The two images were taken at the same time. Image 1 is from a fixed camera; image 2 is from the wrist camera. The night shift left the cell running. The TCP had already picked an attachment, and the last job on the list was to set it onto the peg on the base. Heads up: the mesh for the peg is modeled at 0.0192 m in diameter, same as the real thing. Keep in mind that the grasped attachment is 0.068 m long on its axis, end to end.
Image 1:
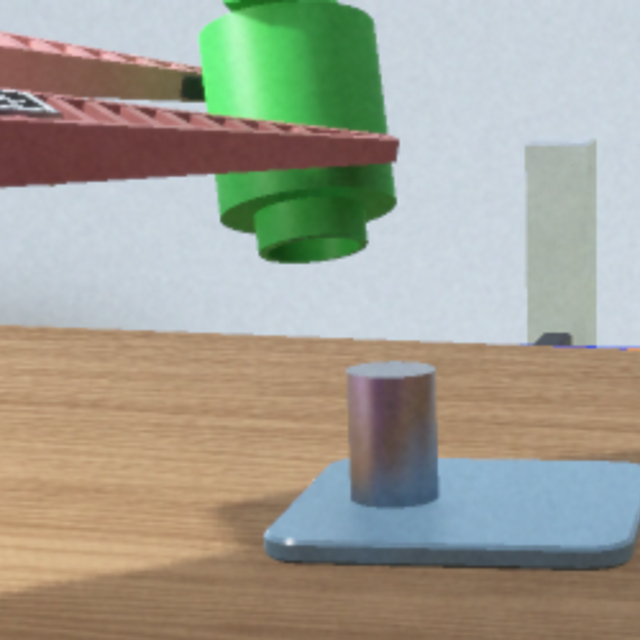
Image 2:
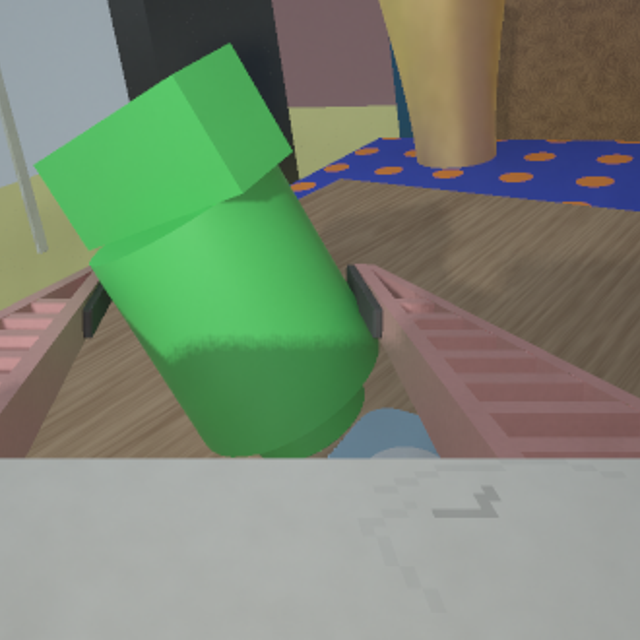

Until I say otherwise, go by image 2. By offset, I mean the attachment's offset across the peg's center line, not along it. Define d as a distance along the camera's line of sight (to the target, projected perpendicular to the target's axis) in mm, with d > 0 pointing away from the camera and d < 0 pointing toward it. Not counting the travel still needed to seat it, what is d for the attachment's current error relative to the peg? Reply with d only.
-9.8

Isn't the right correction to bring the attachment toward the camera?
No

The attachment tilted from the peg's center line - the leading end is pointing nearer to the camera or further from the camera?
Nearer

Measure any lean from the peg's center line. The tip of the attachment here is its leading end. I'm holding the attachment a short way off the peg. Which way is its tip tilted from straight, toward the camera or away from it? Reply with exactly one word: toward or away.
toward

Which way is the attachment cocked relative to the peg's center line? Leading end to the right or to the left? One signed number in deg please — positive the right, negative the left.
20.9
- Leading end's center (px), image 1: [313, 250]
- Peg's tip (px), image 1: [391, 369]
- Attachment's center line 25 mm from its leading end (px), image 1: [299, 136]
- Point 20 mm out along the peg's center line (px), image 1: [388, 275]
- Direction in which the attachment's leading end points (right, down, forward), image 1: [0.13, 0.99, -0.06]
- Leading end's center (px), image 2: [310, 417]
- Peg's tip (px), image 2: [405, 477]
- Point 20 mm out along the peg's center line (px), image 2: [395, 396]
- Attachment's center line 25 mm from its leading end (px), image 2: [244, 310]
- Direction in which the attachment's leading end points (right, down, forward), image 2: [0.51, 0.85, 0.14]
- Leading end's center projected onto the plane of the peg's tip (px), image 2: [327, 519]
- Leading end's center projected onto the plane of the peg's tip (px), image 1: [317, 361]
